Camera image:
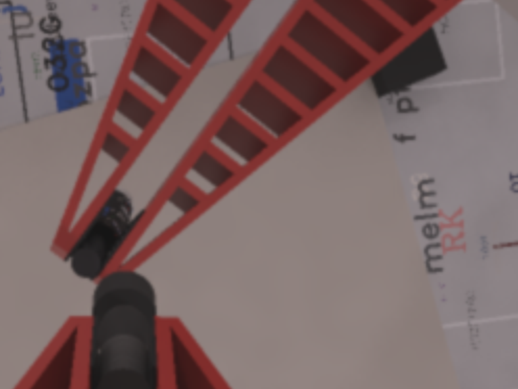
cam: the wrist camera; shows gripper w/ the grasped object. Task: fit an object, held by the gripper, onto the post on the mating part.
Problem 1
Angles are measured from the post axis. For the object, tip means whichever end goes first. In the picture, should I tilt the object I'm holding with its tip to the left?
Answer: No

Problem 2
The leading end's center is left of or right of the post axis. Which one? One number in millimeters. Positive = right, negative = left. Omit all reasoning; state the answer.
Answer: 9.7

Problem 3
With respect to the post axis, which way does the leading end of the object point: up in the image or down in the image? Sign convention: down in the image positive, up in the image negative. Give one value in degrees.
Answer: -11

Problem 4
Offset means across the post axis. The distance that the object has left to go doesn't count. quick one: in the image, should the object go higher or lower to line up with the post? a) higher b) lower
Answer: a

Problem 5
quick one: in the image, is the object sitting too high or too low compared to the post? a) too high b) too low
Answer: b
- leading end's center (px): (124, 299)
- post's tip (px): (85, 263)
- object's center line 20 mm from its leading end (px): (123, 340)
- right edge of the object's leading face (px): (155, 298)
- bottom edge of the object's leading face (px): (124, 327)
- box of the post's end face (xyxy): [70, 248, 100, 278]
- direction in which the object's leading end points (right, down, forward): [0.01, -0.49, 0.87]
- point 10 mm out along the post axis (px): (81, 271)
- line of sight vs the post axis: 12°
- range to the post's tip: 20.2 cm

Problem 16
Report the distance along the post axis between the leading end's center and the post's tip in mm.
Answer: Can't tell exactly when looking along the axis: roughly 1 to 22 mm. A look from the side would help.
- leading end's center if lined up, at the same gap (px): (79, 274)
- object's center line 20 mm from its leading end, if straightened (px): (118, 322)
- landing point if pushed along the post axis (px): (127, 286)
